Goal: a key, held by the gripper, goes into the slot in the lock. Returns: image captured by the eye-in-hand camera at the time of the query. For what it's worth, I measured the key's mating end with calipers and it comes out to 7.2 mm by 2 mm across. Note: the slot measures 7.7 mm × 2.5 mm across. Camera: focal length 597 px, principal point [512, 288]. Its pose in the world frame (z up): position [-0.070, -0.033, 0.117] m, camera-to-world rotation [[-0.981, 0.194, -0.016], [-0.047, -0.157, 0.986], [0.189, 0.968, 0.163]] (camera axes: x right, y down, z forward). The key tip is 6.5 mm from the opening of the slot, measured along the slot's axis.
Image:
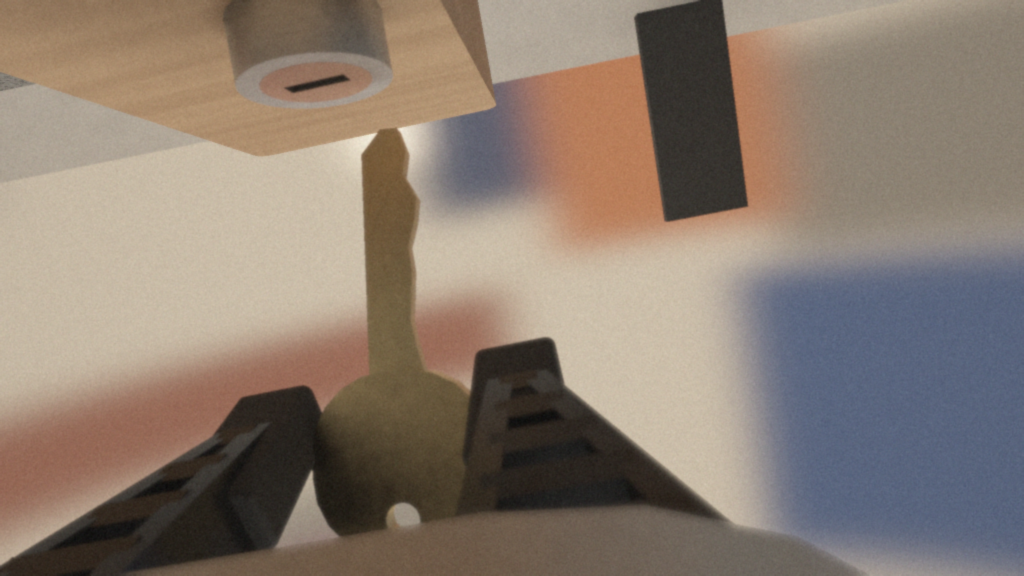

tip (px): [390, 131]
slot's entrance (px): [317, 83]
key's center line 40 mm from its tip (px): [404, 455]
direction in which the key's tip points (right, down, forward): [-0.06, -0.99, 0.08]
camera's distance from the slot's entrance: 8.0 cm
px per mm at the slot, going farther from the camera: 3.1
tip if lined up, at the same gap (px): [327, 136]
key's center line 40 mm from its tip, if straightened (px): [446, 442]
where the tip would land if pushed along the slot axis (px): [381, 79]

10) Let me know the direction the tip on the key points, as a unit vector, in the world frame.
[-0.14, 0.24, -0.96]

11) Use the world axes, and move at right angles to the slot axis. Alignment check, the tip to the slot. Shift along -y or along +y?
-y

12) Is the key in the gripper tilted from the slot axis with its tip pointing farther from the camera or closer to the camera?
farther

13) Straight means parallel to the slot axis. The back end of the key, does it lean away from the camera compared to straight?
No

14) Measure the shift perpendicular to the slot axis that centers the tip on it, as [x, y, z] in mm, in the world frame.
[7.4, -2.4, -0.5]

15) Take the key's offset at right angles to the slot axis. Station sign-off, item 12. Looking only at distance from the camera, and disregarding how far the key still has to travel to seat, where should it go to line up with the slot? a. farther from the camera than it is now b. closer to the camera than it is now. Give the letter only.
b
